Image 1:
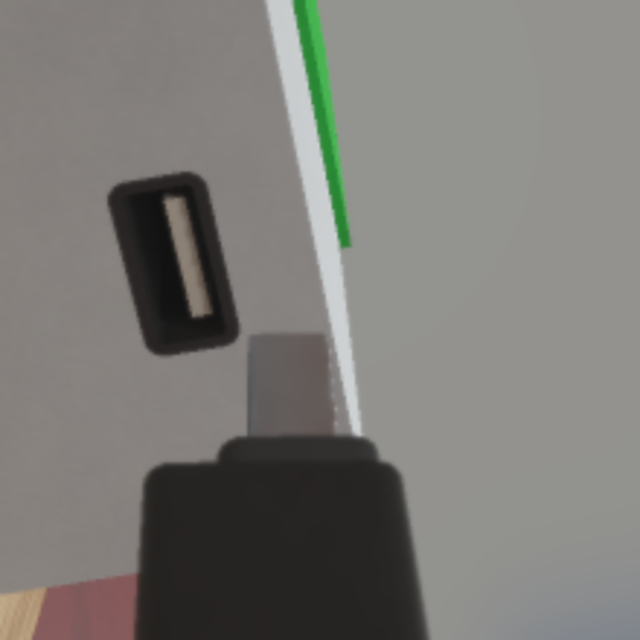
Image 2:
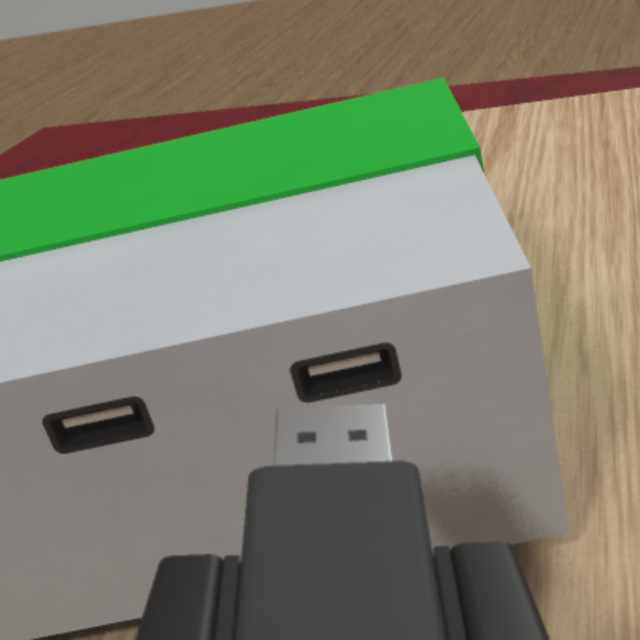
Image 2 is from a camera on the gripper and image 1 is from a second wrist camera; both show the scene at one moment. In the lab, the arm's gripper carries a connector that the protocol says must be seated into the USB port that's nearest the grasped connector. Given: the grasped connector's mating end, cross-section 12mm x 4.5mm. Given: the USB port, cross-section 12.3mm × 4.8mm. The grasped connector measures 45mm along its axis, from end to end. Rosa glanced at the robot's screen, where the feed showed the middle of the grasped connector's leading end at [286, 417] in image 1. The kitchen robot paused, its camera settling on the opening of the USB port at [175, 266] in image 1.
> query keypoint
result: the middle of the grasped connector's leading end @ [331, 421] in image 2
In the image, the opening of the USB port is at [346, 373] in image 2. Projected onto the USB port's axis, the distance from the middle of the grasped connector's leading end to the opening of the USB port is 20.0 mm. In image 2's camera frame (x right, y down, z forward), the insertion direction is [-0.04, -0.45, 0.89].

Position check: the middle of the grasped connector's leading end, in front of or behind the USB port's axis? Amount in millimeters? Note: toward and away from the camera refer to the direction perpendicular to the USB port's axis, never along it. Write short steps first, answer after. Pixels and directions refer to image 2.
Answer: Image 2: tip at [331, 421], USB port at [346, 373]
Image 1: tip at [286, 417], USB port at [175, 266]
Let g be the gap along the axis, d the offset away from image 2's camera, and s the offset to the right in image 2
s ≈ -2.2 mm
In image 2 it looks 5.2 mm out along the axis: 0.55 g + 0.84 d + 0.01 s = 5.2
In image 1 it looks 6.7 mm across the axis (right is positive): -1.0 d + 0.07 s = 6.7
Solving: g = 20.0 mm, d = -6.9 mm
Answer: In front, 6.9 mm
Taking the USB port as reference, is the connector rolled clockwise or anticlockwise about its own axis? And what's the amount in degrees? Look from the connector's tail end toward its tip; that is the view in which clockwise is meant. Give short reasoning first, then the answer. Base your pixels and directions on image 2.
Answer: Across its tip, its midline runs from [277, 423] to [386, 419]
Matched to the USB port, that would run from [278, 432] to [385, 410]
So it's rolled about 11° clockwise
Answer: Clockwise, 11°
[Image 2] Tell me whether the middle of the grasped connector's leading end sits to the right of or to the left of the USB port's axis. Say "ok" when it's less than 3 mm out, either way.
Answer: ok
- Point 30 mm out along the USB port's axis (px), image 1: [165, 569]
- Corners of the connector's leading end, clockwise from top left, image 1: [248, 331], [328, 330], [322, 499], [246, 500]
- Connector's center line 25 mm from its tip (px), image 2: [338, 593]
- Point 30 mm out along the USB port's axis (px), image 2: [359, 530]
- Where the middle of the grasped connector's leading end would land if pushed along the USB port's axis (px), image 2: [326, 329]
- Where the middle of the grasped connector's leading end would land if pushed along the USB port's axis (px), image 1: [275, 236]
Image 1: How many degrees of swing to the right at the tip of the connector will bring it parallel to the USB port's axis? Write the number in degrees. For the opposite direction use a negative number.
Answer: 0
